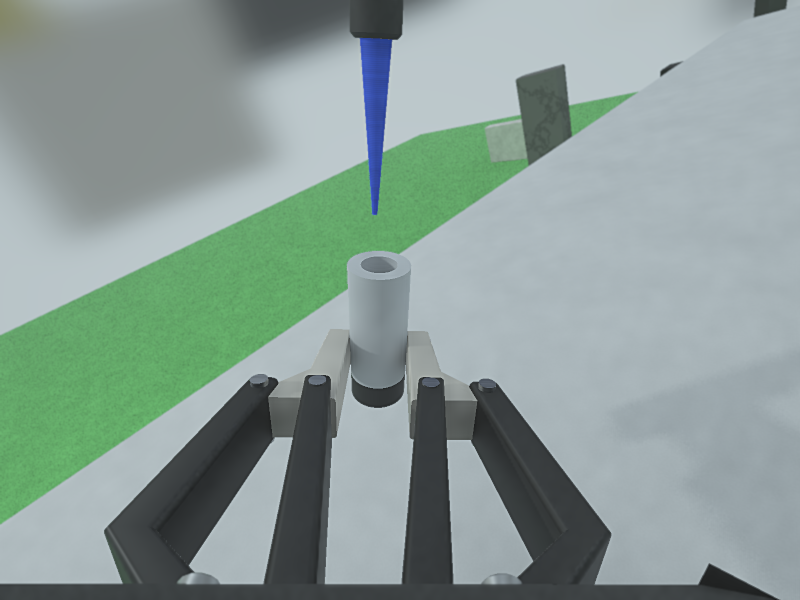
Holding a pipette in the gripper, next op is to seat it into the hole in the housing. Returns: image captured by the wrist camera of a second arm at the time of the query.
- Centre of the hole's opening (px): (379,264)
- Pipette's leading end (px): (374,214)
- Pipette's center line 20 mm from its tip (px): (375,138)
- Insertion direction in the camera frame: [-0.04, 0.84, 0.54]
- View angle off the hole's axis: 63.4 degrees
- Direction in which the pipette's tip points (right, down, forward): [-0.05, 0.84, 0.54]
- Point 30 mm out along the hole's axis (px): (380,163)
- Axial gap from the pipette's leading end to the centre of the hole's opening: 0.0164 m
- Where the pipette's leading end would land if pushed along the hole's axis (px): (374,266)
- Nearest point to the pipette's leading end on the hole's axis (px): (379,212)

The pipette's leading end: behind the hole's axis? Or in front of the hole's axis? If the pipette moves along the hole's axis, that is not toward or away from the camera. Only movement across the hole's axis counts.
In front

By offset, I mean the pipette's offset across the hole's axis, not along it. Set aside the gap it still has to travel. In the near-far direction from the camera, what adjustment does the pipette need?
Move it farther from the camera.

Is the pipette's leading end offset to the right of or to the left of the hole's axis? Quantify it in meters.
0.0014 m left

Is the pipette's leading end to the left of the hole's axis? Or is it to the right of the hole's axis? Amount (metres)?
0.0014 m left

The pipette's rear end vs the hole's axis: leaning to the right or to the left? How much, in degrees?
0.2 degrees right

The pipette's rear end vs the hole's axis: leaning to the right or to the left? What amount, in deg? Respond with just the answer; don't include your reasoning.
0.2 degrees right
